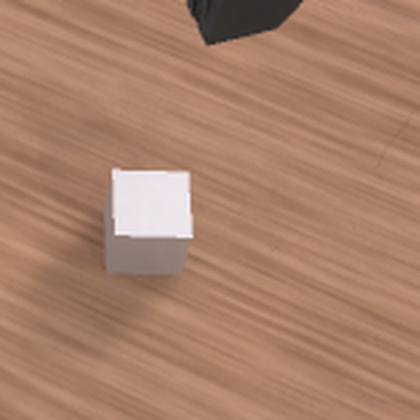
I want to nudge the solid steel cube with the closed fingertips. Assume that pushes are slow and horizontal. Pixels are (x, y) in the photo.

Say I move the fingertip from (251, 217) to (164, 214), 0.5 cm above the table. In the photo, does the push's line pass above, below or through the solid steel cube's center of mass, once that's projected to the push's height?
Above it

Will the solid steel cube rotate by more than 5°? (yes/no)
yes
